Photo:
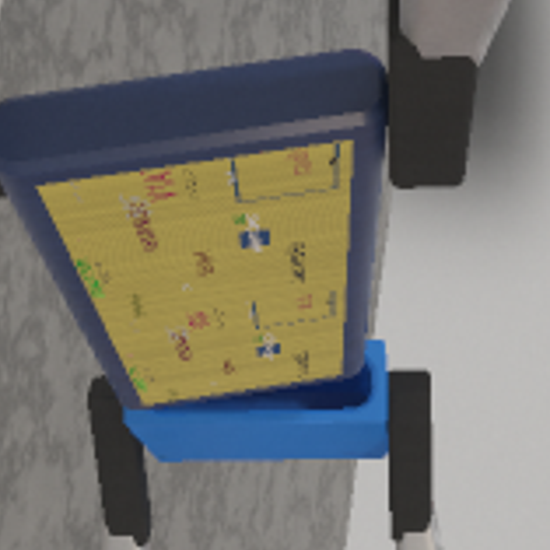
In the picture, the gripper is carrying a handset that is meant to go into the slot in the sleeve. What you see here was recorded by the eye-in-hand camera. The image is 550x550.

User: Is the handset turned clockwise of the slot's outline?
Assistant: No.
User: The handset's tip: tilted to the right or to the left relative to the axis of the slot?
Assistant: Left
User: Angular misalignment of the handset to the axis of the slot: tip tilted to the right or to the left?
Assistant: Left
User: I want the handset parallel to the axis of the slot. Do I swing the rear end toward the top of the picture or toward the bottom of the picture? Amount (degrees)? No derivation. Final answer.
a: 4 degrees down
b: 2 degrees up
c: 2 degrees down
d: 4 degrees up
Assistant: c
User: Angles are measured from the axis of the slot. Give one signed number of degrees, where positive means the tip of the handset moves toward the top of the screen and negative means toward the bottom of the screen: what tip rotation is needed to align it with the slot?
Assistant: 2
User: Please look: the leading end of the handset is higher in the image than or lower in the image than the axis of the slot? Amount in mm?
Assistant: 4.5 mm lower
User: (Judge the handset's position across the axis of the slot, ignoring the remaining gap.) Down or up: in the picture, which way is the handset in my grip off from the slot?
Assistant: down
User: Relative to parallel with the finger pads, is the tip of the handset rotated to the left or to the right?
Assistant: Left
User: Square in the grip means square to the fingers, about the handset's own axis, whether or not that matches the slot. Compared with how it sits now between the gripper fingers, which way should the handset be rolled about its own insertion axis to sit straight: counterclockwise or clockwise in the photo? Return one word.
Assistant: clockwise
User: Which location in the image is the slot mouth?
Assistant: (255, 382)
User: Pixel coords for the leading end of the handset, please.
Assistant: (240, 370)
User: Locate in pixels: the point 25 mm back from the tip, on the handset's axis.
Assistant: (233, 335)
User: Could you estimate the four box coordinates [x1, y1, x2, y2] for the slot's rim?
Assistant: [139, 353, 372, 411]
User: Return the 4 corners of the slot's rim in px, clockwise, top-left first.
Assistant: (140, 358), (371, 353), (372, 407), (139, 411)
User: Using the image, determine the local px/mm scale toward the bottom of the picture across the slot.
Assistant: 4.4
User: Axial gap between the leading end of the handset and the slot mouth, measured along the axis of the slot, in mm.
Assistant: Hard to tell when looking along the axis: roughly 18 to 52 mm. A side view would settle it.
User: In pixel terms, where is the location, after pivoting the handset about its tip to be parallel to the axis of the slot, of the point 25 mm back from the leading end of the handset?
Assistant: (226, 339)
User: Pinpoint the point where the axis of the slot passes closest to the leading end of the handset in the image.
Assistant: (242, 349)
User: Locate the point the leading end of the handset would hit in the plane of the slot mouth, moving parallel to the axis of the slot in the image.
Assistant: (253, 402)
